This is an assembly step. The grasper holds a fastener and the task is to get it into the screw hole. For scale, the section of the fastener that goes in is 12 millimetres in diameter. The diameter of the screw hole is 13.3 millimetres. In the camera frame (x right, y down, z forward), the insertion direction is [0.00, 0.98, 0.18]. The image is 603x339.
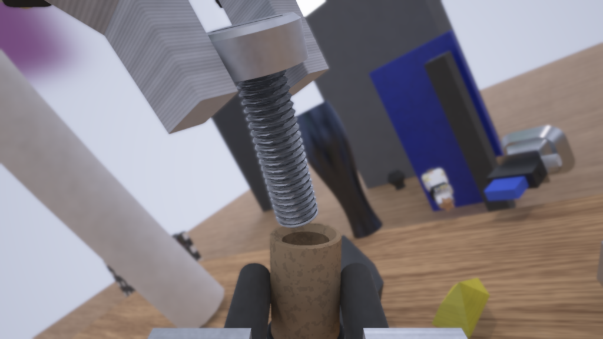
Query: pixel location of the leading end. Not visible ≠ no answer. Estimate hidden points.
[297, 215]
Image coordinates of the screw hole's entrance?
[305, 233]
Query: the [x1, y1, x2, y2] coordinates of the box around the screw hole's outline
[281, 225, 329, 242]
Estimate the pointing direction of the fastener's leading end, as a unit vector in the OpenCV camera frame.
[0.21, 0.87, 0.45]
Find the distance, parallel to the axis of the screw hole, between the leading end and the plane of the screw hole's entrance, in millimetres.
5.5 mm
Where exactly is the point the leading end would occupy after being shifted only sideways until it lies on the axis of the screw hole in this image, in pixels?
[305, 214]
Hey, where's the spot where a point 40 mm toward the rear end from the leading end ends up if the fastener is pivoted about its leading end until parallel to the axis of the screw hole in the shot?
[297, 63]
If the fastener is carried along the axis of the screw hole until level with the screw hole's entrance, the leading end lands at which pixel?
[297, 234]
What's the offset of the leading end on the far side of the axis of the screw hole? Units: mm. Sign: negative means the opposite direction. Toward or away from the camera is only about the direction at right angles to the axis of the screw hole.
-0.9
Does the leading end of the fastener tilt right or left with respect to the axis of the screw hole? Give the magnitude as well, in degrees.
right, 12.2°
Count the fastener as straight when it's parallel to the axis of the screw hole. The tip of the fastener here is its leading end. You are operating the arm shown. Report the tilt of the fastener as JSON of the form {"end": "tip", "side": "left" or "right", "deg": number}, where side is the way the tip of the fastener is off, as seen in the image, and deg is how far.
{"end": "tip", "side": "right", "deg": 12.2}
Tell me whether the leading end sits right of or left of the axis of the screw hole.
left
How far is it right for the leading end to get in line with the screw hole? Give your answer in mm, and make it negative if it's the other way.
2.1
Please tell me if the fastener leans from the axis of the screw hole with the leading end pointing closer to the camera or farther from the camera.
farther
